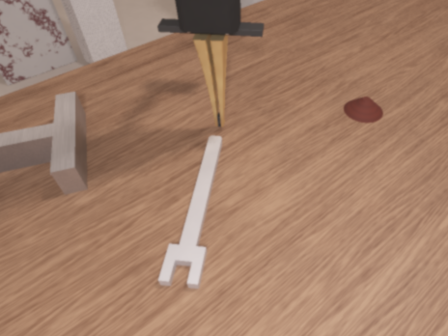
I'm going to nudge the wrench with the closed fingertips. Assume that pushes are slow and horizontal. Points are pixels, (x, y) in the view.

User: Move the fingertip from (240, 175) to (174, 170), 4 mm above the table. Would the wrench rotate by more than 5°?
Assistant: Yes.

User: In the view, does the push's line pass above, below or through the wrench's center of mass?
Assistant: Above it

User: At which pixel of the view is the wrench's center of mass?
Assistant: (198, 205)

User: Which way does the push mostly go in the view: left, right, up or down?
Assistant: left
